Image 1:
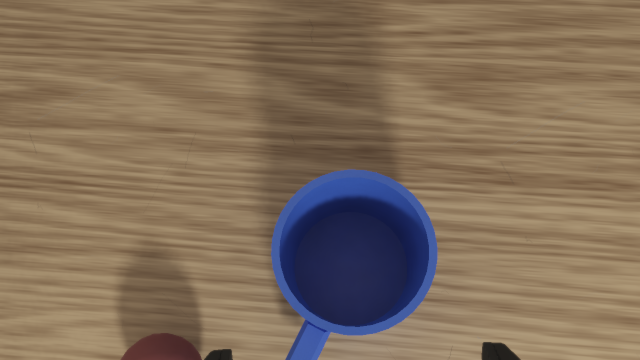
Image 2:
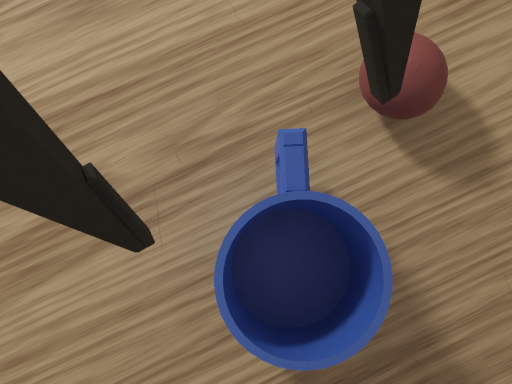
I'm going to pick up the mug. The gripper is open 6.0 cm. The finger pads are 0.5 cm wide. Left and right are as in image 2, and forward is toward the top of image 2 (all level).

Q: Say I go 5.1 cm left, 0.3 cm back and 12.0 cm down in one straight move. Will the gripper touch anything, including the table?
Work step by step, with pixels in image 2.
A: Path of the gripper's tip: (265, 167) to (143, 206)
Height above the table: 18.5 cm to 6.5 cm
Nothing is in the way.
Answer: No
